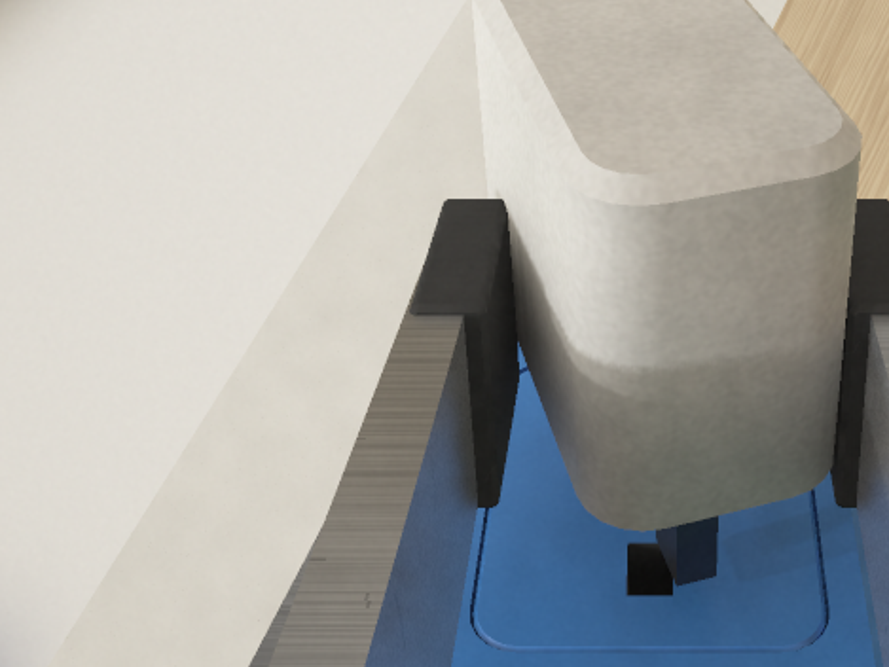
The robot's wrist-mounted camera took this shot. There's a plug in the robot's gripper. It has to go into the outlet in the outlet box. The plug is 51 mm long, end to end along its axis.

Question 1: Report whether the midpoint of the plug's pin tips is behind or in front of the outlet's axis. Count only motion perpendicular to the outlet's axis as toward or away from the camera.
in front
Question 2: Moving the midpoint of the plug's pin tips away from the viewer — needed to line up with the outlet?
yes
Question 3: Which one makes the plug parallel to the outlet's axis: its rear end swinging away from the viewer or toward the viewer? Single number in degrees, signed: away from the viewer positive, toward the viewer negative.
1
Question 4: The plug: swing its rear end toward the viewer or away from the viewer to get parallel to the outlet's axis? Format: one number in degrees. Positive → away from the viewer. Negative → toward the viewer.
1
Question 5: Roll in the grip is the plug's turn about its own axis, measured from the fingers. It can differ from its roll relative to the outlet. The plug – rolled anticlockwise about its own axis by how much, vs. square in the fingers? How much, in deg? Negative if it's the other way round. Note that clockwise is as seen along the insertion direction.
18
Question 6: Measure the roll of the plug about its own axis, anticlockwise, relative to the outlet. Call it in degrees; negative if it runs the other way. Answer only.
18
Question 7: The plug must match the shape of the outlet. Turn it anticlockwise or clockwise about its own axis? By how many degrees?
clockwise, 18°
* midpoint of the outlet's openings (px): (651, 489)
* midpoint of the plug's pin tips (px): (651, 483)
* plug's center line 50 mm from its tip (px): (648, 47)
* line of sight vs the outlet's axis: 46°
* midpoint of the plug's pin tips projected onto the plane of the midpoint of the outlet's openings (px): (651, 499)
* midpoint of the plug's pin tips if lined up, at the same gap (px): (651, 473)
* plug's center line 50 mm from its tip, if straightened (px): (647, 40)
